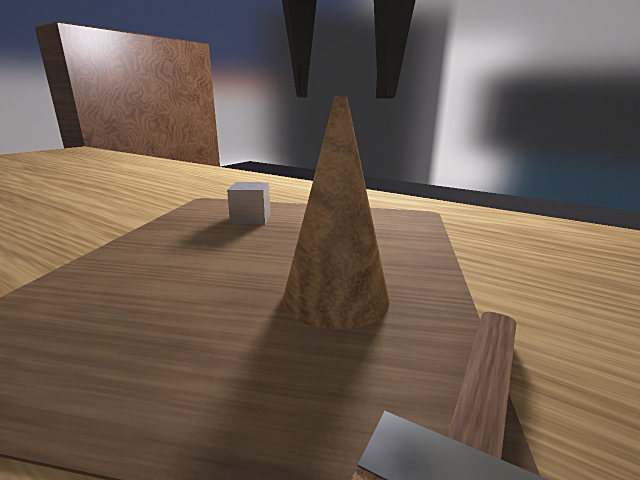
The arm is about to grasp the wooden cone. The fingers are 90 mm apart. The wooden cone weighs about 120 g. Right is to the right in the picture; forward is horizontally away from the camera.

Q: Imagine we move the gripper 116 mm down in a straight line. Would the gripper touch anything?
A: Yes
